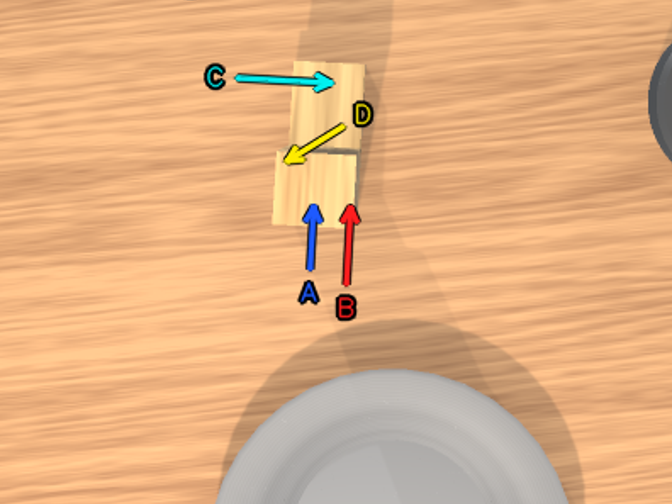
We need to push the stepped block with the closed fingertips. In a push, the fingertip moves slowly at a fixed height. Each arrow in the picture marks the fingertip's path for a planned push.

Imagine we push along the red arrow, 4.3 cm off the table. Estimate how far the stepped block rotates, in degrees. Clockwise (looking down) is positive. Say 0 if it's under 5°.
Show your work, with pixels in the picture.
The push goes from (346, 283) to (350, 207).
In the picture, it goes mostly up.
The center of mass is at (321, 167). Projected to the push's height, it's at (318, 170).
The push's line passes right of the center of mass.
Pushing up, right of the center of mass, turns it counterclockwise.
Answer: -15
